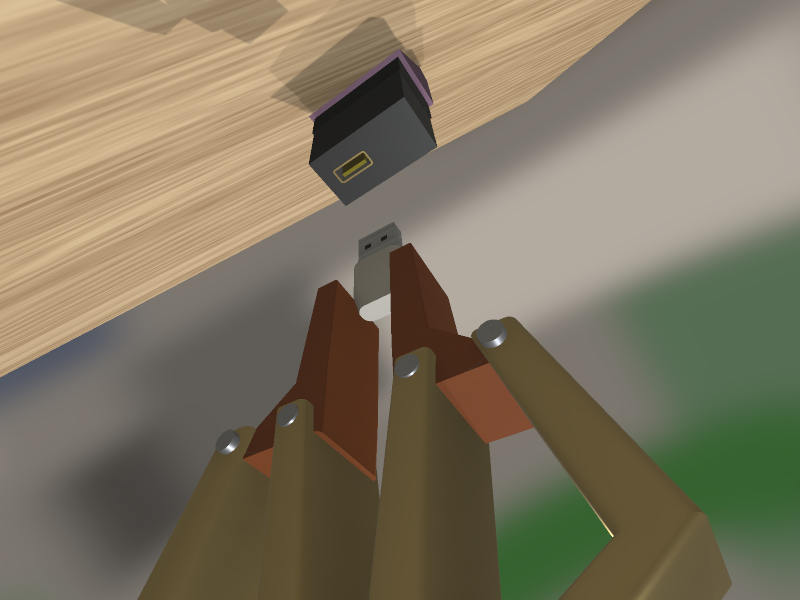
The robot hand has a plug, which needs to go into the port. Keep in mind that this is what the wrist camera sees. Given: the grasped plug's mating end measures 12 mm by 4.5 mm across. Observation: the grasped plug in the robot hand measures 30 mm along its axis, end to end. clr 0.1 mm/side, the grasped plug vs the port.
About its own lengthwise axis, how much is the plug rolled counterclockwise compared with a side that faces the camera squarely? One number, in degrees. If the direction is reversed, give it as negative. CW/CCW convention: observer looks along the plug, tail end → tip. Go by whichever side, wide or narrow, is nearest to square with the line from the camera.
+29.7

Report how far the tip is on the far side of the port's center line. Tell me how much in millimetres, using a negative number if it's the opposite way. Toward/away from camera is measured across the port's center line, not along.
+3

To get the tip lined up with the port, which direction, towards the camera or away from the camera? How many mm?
Towards, 3 mm

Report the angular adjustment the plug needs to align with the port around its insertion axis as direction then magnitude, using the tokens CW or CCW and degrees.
CCW 3.8

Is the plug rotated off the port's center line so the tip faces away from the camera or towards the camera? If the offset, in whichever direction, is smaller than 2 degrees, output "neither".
neither

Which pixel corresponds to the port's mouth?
(352, 167)

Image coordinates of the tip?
(379, 236)

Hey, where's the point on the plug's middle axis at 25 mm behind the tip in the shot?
(382, 293)

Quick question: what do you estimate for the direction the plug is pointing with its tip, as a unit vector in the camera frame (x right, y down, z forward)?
[-0.05, -0.67, 0.74]

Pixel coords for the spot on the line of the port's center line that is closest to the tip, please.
(351, 228)

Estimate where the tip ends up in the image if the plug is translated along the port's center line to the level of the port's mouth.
(376, 174)
